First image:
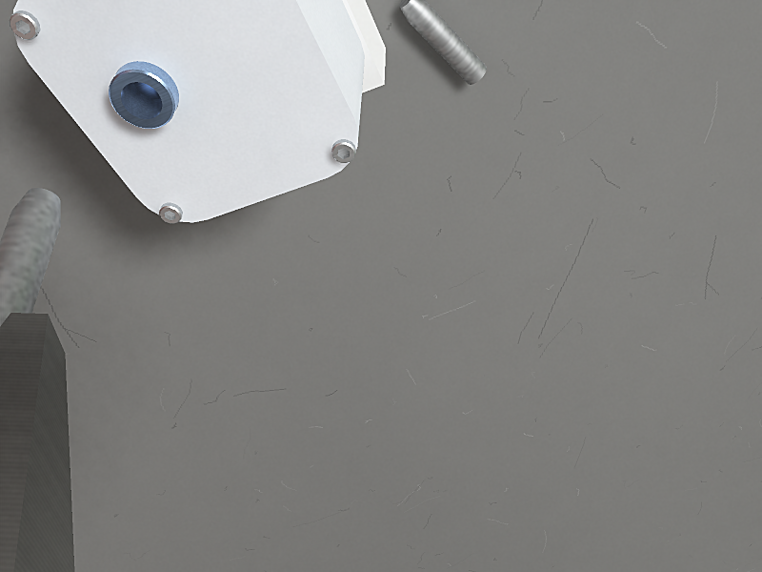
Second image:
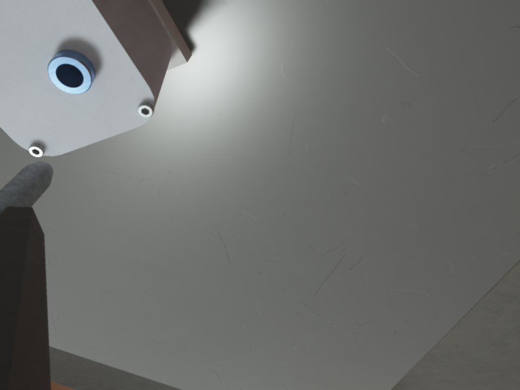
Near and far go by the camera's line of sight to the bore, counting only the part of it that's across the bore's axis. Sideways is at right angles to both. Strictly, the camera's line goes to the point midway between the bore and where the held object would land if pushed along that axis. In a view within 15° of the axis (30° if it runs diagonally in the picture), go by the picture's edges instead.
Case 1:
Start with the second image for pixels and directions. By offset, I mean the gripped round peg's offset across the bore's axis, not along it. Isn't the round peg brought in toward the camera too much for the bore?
No
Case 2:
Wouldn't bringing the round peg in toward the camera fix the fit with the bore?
Yes
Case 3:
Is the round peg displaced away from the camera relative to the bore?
Yes
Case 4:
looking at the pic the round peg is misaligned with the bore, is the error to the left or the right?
to the right
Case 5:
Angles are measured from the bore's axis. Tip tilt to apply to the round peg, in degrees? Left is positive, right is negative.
+9°
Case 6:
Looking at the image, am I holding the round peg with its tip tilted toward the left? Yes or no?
No
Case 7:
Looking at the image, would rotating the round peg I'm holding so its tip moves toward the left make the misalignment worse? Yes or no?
No
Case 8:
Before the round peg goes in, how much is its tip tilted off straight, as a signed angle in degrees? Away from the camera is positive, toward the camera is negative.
+14°
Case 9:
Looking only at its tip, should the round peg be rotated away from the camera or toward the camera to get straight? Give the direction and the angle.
Toward the camera, 14°
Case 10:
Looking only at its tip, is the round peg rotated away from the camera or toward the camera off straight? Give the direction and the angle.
Away from the camera, 14°
